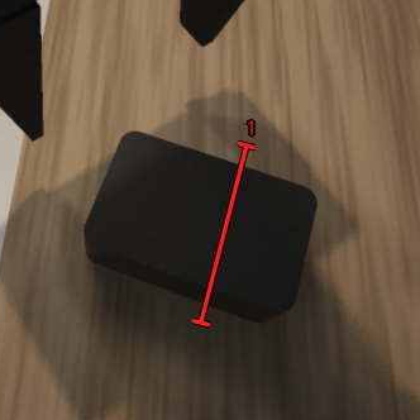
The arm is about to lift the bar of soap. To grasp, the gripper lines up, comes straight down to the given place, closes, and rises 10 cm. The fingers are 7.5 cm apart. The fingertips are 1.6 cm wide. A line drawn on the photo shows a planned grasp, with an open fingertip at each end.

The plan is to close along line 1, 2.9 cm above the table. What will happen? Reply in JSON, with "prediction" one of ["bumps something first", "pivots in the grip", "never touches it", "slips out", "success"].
{"prediction": "never touches it"}
